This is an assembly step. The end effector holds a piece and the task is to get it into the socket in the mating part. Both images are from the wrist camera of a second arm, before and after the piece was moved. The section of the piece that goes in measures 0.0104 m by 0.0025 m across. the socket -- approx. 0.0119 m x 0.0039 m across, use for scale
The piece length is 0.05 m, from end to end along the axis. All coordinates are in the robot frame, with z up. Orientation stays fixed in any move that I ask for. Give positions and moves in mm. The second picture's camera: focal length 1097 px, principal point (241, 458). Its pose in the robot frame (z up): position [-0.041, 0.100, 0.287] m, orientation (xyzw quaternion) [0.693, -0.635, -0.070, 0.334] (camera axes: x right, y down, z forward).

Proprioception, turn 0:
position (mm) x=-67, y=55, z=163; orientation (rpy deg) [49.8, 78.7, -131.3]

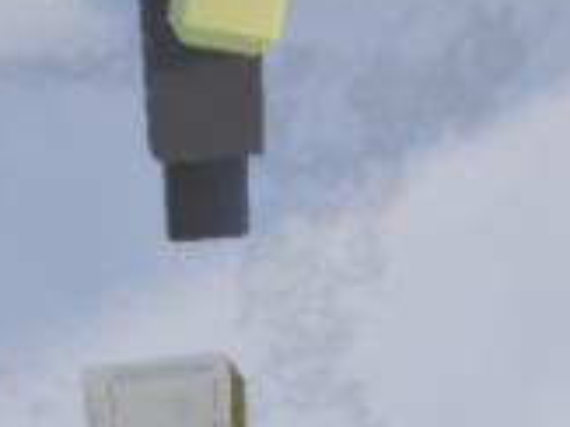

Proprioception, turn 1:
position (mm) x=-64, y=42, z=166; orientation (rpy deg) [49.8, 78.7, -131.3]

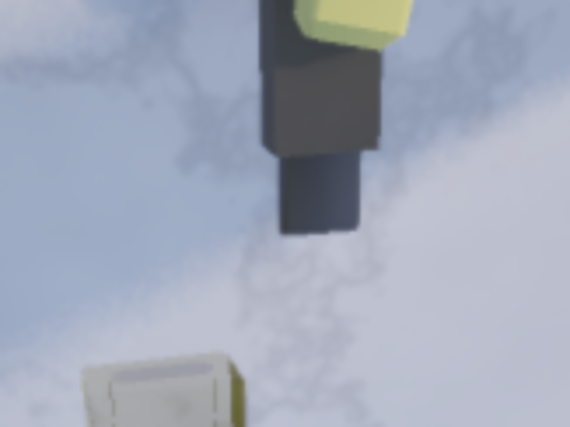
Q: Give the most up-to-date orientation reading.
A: [49.8, 78.7, -131.3]
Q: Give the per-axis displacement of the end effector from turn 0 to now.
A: x=3, y=-13, z=3
